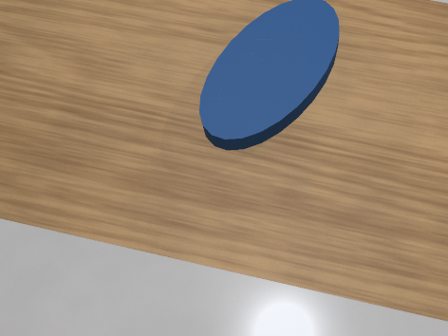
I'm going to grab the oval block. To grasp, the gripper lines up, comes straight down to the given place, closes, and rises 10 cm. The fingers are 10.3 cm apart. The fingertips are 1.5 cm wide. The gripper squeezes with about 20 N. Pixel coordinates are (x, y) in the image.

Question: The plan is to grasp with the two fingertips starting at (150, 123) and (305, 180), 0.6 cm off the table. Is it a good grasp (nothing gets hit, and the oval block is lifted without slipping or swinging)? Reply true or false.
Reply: false
